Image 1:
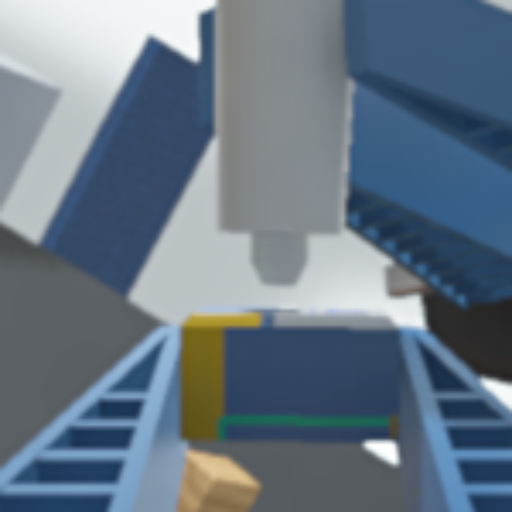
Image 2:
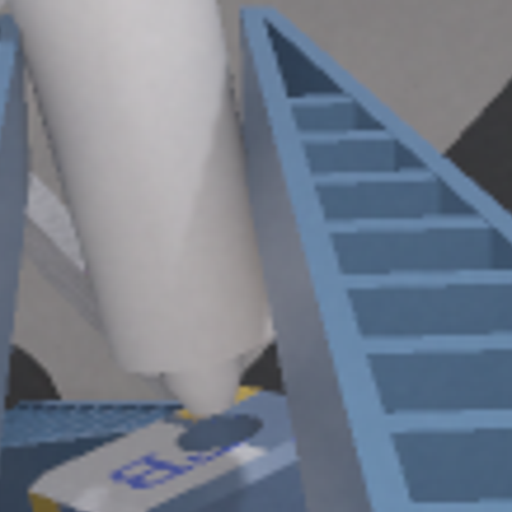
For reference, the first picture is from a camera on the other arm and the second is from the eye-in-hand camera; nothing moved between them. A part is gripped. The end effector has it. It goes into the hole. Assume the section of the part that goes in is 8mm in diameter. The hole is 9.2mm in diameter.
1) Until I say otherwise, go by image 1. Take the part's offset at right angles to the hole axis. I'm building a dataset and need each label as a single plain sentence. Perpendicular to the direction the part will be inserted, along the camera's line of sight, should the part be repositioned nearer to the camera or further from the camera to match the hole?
It should be repositioned nearer to the camera.

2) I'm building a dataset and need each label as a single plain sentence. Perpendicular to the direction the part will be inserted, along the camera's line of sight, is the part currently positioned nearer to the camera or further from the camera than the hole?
It is positioned further from the camera.

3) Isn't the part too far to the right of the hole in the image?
Yes

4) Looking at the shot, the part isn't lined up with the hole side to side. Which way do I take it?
Left

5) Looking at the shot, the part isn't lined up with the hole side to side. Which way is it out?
Right

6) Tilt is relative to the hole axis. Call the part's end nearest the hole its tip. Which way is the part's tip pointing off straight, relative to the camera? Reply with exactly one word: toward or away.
toward

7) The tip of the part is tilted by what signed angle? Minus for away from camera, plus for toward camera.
+1.9°
